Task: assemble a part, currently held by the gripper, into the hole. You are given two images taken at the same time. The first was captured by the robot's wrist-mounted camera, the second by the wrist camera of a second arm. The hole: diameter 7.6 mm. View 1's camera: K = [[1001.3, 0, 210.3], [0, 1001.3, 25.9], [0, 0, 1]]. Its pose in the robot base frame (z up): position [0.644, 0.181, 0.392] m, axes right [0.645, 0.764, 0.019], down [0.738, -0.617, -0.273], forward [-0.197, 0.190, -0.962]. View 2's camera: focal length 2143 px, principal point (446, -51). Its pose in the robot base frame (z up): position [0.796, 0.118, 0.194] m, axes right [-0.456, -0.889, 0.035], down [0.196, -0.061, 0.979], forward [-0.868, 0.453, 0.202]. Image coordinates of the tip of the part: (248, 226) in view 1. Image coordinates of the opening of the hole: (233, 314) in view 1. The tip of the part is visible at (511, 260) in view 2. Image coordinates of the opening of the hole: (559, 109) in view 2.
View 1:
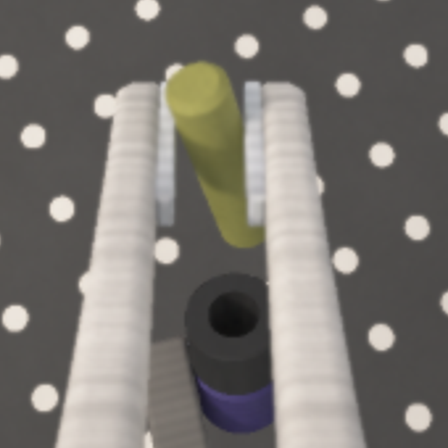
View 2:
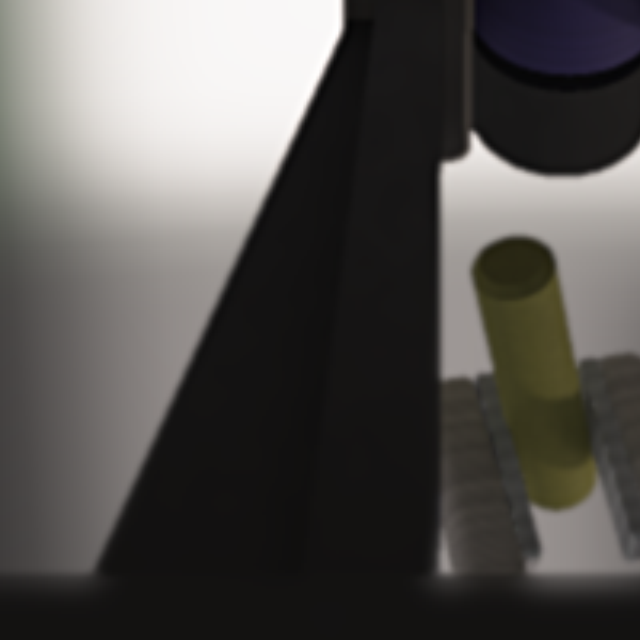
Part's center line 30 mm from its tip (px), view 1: (197, 91)
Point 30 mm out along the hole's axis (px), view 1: (219, 182)
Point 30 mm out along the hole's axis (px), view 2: (546, 336)
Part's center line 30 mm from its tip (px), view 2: (557, 474)
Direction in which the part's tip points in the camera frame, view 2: [-0.16, -0.76, -0.63]
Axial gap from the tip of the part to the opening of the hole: 19 mm
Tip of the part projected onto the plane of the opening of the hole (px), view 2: (517, 107)
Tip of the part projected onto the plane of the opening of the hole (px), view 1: (255, 307)
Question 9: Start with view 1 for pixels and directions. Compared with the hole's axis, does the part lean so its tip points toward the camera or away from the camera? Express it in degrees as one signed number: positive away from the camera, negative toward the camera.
+6
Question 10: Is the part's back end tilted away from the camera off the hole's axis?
No
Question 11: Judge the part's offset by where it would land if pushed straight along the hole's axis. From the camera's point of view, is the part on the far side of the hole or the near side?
The far side
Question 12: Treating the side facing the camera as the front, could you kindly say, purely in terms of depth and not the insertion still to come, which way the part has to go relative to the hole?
Toward the front
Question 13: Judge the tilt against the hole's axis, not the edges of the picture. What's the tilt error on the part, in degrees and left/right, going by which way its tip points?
8° right
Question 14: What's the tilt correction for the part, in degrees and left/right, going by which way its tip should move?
8° left
